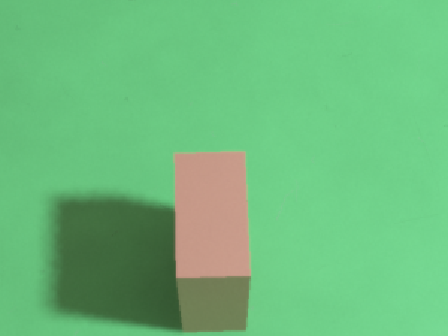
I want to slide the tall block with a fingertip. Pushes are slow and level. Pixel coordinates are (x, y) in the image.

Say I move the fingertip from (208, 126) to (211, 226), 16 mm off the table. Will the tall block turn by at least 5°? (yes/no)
no
